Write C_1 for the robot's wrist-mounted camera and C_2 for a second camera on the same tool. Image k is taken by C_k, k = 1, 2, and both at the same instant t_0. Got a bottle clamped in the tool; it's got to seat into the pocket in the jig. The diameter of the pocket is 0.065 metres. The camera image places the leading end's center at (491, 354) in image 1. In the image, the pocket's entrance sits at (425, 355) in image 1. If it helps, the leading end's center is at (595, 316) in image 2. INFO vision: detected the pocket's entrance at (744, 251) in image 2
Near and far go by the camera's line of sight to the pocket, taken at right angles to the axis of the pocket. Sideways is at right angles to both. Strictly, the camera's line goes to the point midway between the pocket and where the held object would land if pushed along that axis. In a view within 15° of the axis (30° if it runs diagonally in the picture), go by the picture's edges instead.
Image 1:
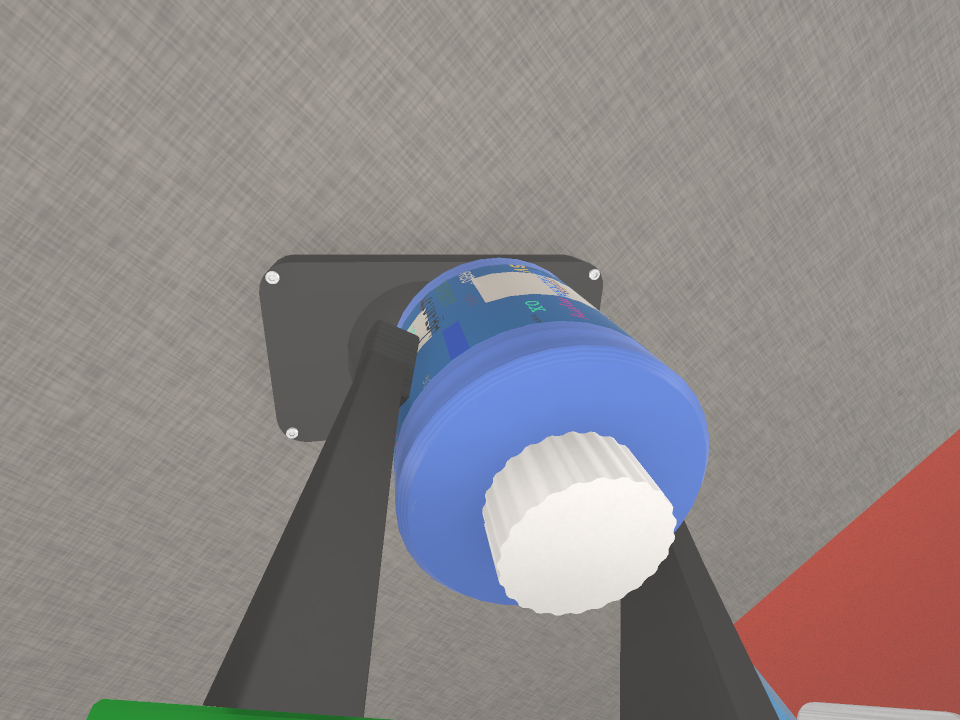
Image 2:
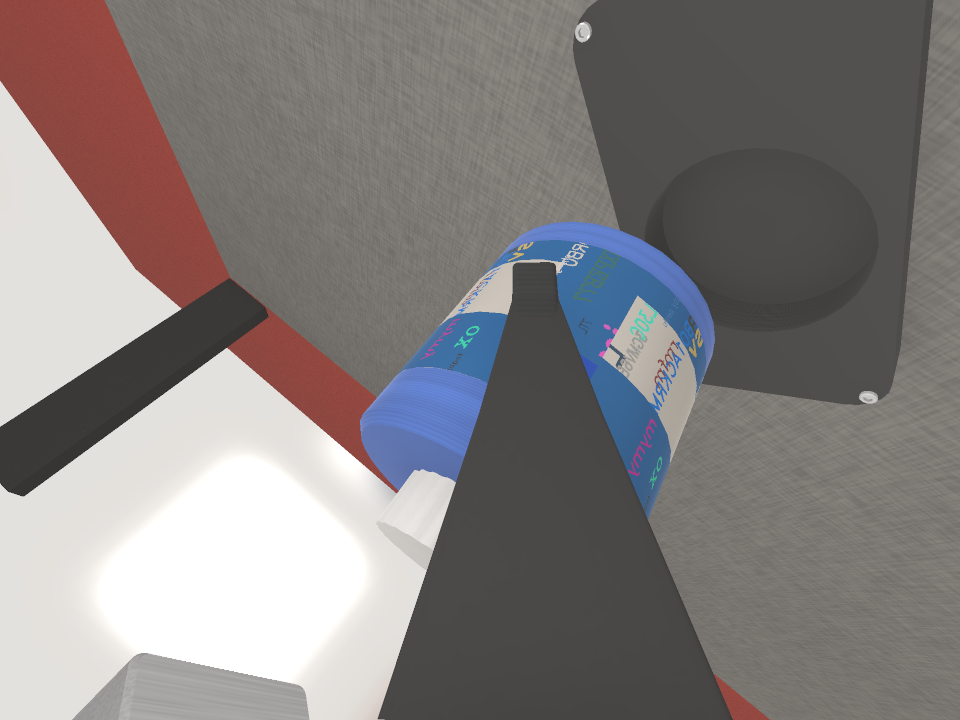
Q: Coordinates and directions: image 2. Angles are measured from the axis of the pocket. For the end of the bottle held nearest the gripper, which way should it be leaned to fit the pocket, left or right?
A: left
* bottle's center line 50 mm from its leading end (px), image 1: (539, 452)
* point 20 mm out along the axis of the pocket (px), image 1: (432, 374)
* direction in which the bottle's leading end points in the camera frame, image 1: [-0.18, -0.43, 0.88]
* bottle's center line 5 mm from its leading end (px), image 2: (587, 328)
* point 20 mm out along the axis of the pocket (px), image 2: (723, 287)
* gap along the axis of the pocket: 54.2 mm
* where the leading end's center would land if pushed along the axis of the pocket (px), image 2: (670, 220)
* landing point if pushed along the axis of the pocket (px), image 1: (456, 307)
